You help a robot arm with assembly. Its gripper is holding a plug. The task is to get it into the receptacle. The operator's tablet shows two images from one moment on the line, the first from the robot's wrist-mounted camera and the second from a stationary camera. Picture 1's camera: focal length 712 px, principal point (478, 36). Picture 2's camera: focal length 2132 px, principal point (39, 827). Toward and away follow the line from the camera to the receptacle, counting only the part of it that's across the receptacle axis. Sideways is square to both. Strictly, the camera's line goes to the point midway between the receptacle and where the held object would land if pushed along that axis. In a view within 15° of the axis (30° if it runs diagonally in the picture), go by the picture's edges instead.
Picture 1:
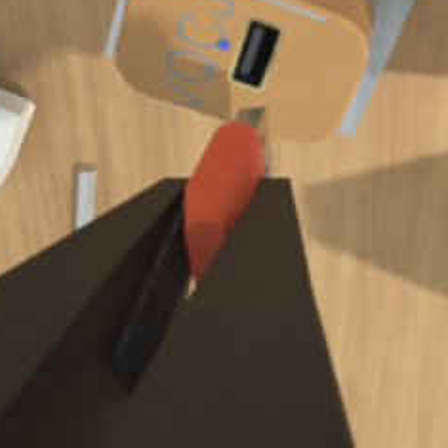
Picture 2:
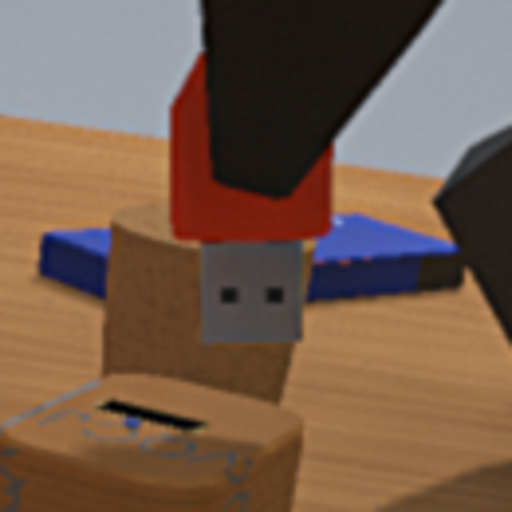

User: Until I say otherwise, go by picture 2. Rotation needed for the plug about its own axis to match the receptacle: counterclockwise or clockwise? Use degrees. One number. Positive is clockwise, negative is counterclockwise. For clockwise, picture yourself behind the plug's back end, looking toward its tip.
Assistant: 24.6
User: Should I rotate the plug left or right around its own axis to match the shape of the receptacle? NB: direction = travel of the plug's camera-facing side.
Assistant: Left
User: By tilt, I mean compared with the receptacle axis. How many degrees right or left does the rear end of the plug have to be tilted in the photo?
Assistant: 8.6° right.
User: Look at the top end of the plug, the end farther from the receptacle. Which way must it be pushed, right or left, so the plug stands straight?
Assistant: Right
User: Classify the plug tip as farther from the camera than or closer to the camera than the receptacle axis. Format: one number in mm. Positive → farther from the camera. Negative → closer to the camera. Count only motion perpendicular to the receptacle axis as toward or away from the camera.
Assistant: 1.6
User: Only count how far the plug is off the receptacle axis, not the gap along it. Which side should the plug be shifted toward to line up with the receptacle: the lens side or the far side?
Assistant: the lens side
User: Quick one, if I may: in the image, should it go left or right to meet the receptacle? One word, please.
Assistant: left
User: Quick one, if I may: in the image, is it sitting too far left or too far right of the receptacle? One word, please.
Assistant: right
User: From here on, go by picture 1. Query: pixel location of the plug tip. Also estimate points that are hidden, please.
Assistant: (256, 140)
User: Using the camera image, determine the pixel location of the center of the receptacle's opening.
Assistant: (255, 55)
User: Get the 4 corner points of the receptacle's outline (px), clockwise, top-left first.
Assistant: (251, 19), (281, 30), (259, 89), (230, 79)
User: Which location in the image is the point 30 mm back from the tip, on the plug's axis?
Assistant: (214, 248)
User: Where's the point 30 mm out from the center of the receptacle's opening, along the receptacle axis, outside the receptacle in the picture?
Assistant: (205, 161)
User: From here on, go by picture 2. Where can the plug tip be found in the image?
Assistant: (250, 341)
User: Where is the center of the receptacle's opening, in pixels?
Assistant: (150, 416)
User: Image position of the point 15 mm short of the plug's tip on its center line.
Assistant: (251, 210)
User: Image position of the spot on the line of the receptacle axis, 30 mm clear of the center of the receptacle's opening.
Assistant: (186, 160)
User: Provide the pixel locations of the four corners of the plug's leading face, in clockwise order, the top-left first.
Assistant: (199, 338), (299, 336), (302, 343), (200, 346)
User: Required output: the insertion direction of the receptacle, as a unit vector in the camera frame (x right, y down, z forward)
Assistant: [-0.11, 0.88, 0.46]
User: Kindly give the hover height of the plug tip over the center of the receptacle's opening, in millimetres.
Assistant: 10.2 mm
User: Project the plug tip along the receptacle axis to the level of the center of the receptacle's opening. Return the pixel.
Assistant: (237, 424)
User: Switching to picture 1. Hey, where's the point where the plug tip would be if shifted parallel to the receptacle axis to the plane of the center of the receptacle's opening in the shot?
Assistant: (269, 106)
